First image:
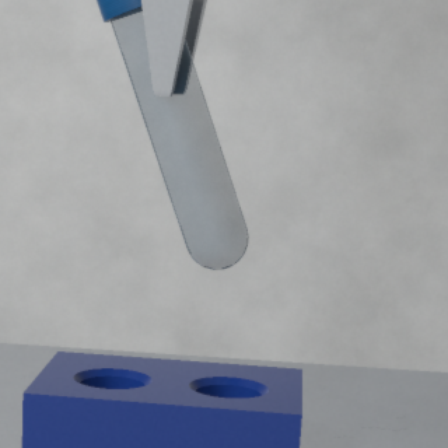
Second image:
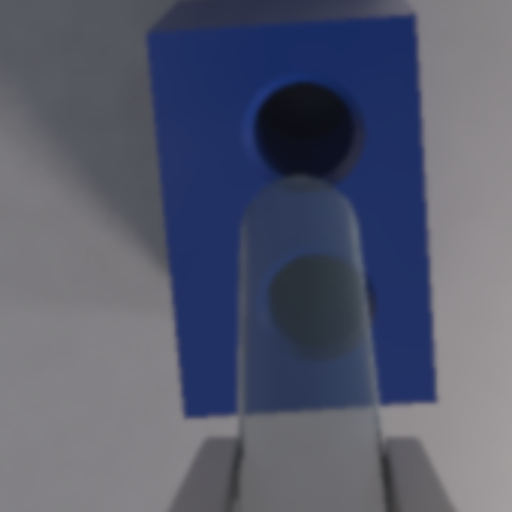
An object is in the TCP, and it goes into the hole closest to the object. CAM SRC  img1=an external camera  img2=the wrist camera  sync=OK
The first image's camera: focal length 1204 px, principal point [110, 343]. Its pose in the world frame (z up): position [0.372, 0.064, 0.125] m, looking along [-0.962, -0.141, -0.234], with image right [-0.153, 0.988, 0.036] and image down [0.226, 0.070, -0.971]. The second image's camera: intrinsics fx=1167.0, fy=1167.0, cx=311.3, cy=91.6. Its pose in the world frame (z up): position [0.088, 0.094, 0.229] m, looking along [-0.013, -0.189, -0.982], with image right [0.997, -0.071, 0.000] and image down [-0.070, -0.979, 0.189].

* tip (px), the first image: [226, 267]
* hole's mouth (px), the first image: [228, 387]
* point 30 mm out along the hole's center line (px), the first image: [236, 267]
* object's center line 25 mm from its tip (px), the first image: [194, 169]
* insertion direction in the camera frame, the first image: [-0.04, 0.97, 0.23]
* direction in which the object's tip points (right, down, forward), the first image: [0.33, 0.93, 0.18]
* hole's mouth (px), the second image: [303, 133]
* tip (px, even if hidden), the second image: [297, 199]
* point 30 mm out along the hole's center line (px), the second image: [302, 183]
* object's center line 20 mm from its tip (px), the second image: [302, 300]
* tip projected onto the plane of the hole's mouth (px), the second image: [299, 148]
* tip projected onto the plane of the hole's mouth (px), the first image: [219, 385]

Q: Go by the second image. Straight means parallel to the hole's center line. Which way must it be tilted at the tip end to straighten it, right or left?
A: right

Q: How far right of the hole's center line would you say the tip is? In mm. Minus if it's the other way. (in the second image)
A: -0.6

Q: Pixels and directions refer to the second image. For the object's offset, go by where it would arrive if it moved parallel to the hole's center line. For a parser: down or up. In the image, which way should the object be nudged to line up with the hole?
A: up

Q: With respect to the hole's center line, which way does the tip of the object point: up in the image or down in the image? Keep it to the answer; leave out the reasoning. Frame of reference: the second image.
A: up

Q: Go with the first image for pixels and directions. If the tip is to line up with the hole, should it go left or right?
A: right

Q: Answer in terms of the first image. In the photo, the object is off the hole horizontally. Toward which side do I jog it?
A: The right side
